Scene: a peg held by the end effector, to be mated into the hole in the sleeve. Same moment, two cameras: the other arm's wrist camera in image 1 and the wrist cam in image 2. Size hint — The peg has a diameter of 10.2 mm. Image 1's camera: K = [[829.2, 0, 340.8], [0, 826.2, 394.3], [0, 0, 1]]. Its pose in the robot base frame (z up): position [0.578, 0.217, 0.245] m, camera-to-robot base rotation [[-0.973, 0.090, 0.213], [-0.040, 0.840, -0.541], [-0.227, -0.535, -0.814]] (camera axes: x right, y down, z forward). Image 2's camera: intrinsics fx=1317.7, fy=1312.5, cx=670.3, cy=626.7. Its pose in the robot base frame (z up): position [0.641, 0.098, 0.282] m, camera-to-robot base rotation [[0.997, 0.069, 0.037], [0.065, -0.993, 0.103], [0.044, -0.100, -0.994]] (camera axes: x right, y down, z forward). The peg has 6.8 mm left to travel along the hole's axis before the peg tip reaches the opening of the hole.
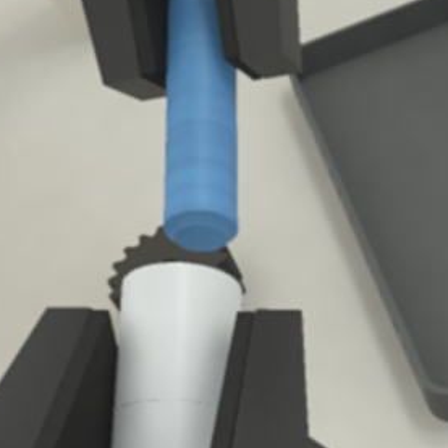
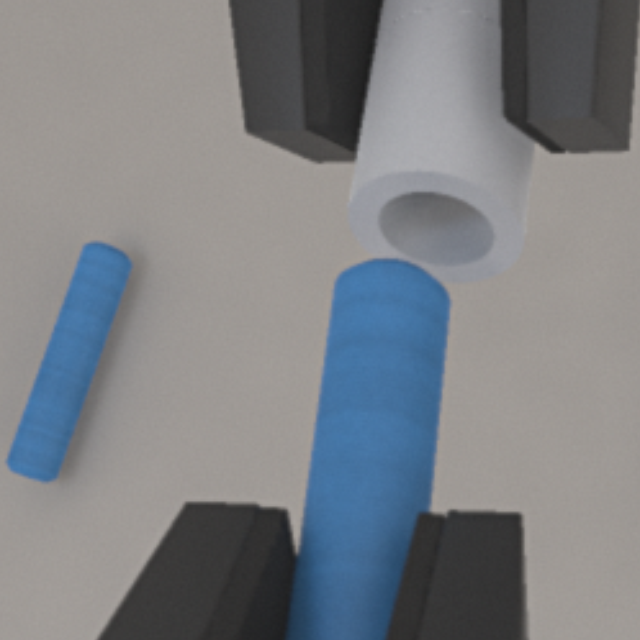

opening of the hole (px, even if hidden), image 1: [182, 289]
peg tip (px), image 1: [201, 238]
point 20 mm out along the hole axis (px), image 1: [188, 163]
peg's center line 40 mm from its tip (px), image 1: [202, 7]
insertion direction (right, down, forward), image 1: [0.02, 0.95, -0.31]
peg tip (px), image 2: [394, 283]
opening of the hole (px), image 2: [436, 230]
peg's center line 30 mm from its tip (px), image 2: [358, 593]
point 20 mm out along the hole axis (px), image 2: [409, 420]
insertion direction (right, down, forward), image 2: [0.05, -0.93, 0.36]
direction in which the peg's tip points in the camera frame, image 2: [0.02, -0.93, 0.35]
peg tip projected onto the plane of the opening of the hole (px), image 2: [403, 220]
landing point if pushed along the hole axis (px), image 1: [199, 284]

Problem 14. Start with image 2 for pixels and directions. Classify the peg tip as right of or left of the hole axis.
left
